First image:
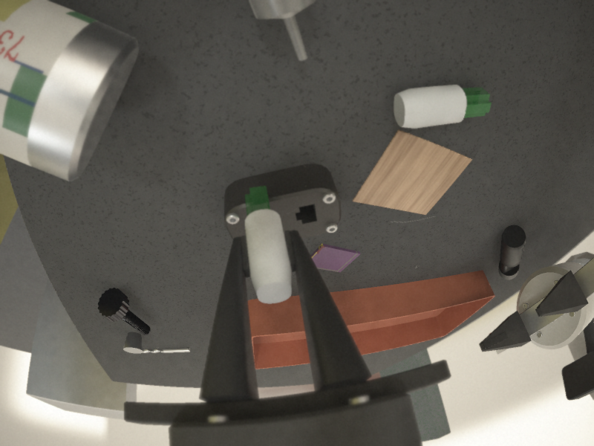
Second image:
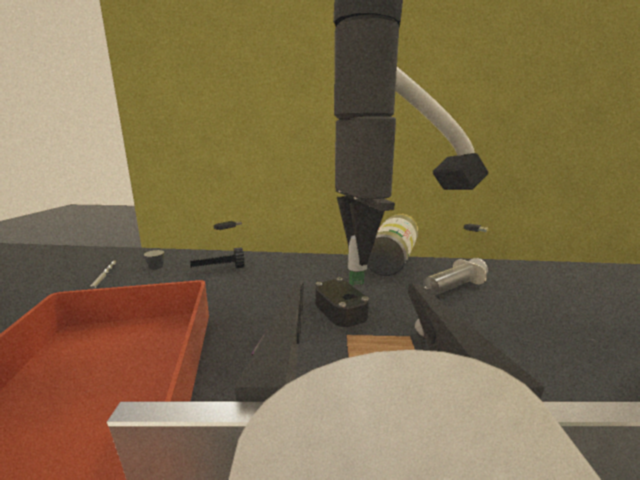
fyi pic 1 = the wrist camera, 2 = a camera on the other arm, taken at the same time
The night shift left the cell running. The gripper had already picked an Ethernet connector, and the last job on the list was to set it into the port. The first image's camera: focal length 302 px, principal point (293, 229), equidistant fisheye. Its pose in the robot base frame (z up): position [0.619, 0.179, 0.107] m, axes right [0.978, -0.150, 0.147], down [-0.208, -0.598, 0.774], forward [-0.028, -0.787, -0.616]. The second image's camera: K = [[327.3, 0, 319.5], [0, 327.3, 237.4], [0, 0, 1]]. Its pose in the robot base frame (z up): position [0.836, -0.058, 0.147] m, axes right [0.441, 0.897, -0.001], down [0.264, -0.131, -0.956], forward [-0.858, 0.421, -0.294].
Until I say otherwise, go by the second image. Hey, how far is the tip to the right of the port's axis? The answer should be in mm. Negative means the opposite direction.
5.5

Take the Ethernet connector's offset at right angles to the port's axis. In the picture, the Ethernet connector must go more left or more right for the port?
More left

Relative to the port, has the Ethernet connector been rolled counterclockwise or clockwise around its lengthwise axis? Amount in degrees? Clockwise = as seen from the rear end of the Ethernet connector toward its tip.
8° clockwise

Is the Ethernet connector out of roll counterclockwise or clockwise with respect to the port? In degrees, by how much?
8° clockwise

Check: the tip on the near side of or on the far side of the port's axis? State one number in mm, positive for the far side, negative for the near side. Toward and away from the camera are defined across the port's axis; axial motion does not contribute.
25.7

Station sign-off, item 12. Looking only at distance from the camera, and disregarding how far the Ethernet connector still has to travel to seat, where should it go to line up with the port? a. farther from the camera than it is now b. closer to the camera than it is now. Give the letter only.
b

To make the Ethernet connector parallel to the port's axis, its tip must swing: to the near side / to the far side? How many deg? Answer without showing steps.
2° to the near side

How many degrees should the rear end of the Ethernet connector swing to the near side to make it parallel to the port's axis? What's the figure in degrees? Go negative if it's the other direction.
-2

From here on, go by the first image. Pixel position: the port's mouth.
(308, 214)

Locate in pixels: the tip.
(258, 196)

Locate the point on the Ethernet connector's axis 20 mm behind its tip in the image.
(264, 234)

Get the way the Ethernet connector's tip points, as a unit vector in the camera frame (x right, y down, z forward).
[-0.18, -0.76, 0.63]

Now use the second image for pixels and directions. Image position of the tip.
(356, 283)

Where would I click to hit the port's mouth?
(349, 296)

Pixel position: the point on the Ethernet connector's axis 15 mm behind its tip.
(357, 268)

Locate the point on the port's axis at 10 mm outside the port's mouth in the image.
(349, 286)

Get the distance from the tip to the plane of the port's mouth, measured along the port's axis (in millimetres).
0.9

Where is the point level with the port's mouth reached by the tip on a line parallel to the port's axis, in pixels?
(356, 284)

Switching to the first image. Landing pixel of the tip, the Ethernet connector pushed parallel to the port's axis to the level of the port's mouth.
(258, 195)
